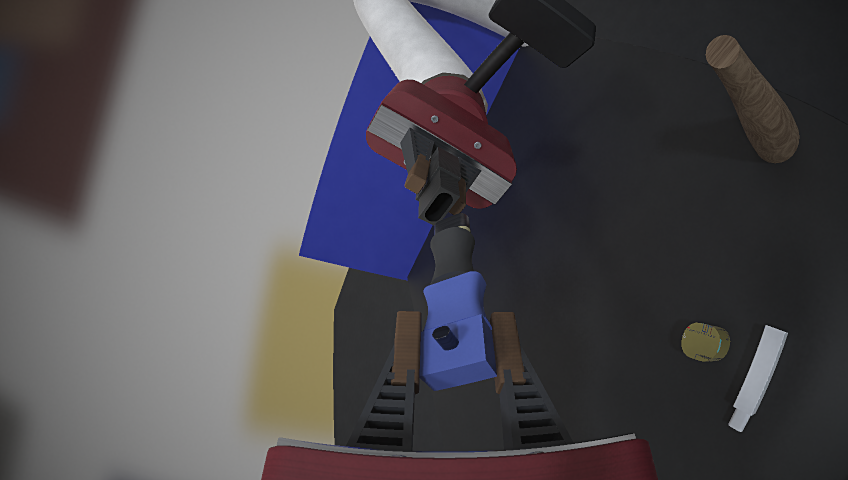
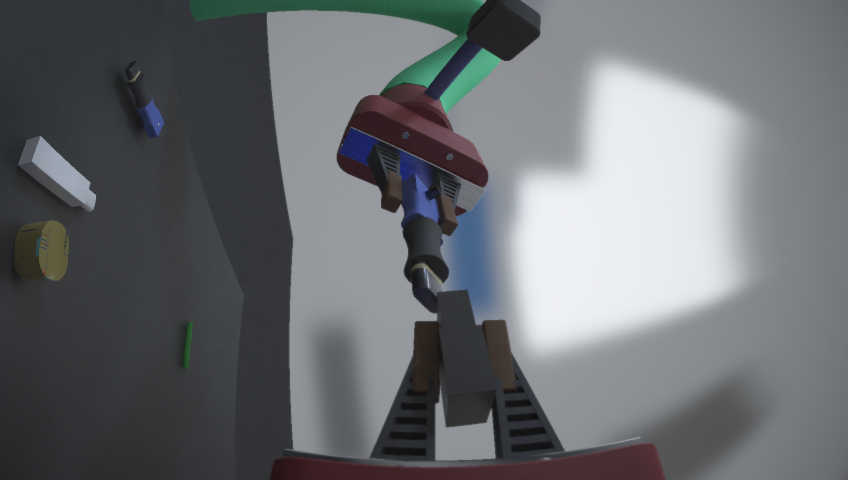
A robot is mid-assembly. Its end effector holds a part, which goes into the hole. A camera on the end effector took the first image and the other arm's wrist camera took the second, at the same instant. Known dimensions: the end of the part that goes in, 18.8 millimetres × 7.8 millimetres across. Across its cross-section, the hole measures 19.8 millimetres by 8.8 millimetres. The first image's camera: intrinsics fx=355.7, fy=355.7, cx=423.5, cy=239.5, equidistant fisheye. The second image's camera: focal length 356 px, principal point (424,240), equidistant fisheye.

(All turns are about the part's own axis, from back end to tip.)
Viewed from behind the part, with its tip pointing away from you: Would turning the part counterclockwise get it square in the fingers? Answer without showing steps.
No

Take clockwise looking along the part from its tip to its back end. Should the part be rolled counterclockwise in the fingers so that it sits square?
Yes

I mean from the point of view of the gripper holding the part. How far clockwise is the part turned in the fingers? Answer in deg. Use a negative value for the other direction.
-27
